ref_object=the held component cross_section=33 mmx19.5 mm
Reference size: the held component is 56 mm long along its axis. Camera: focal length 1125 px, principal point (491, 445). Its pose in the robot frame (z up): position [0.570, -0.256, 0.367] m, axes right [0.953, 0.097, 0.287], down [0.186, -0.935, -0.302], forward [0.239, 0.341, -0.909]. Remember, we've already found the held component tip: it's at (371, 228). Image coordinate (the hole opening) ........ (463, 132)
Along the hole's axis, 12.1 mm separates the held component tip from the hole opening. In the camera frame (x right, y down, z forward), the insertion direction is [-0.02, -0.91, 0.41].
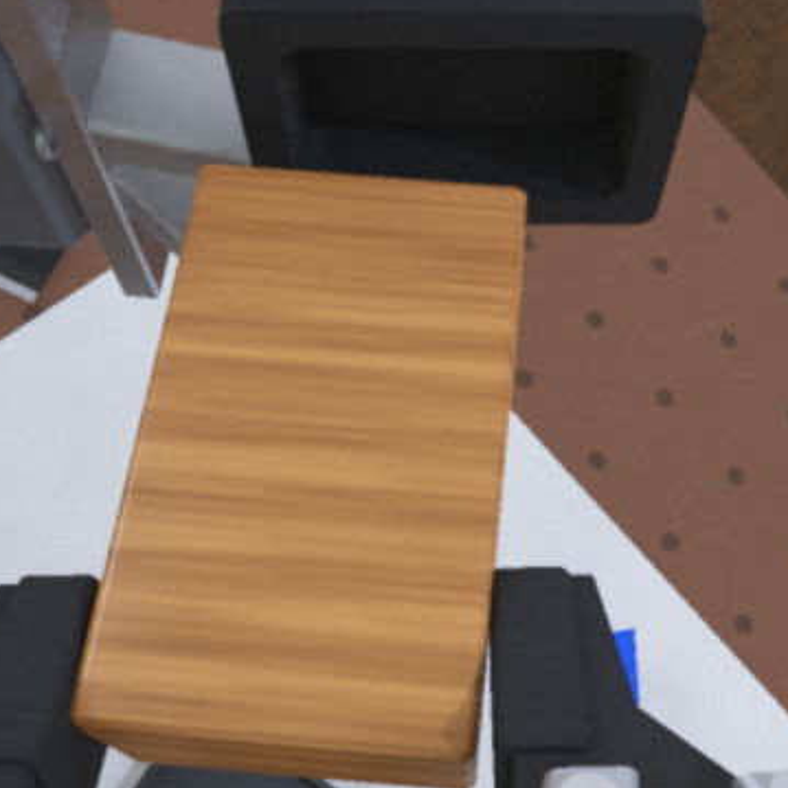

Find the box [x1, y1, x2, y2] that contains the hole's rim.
[270, 46, 656, 202]
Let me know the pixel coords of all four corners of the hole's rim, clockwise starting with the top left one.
(270, 46), (656, 49), (621, 202), (300, 202)
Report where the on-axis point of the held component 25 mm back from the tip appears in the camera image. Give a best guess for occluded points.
(338, 438)
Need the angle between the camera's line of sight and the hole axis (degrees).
50
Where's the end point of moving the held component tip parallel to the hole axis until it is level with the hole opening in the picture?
(373, 138)
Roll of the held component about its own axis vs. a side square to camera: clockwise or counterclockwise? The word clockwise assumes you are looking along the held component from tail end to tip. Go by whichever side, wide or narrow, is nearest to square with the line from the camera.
Counterclockwise
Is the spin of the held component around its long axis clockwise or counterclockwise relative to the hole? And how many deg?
1° counterclockwise
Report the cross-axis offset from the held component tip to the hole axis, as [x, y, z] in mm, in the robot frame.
[9.4, 1.3, 3.6]
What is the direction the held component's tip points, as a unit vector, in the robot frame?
[0.01, 1.00, -0.08]
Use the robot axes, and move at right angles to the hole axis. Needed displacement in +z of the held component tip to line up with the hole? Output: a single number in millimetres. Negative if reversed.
4
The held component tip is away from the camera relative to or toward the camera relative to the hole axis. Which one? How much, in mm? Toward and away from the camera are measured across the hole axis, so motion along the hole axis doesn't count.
1 mm away
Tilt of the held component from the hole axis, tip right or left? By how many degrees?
6° right
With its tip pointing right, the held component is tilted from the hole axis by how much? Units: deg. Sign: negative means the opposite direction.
6
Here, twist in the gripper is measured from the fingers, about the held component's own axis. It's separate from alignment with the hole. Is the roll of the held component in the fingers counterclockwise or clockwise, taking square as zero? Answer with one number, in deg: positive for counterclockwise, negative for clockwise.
1
